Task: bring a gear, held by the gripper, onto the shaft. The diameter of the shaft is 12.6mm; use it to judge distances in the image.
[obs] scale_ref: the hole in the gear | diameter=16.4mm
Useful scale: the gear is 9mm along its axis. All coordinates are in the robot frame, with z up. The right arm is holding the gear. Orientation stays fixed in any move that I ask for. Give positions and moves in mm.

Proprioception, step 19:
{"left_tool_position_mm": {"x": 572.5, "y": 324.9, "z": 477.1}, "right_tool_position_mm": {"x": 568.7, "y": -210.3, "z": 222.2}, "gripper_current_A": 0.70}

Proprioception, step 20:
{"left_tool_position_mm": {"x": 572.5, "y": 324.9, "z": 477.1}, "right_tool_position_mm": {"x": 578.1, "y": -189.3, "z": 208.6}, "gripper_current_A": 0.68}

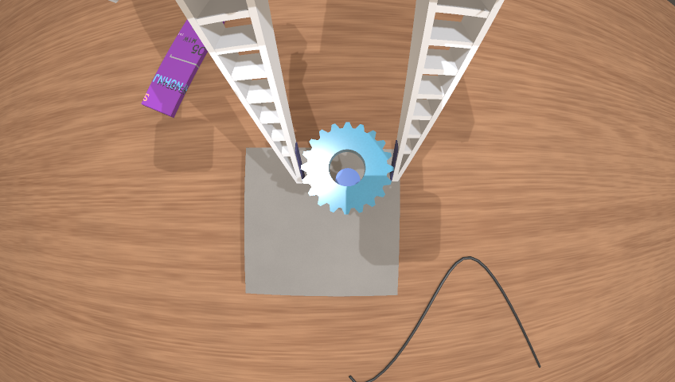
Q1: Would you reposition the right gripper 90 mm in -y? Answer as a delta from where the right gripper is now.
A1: {"x": 0.0, "y": -90.0, "z": 0.0}

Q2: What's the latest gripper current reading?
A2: 0.68 A
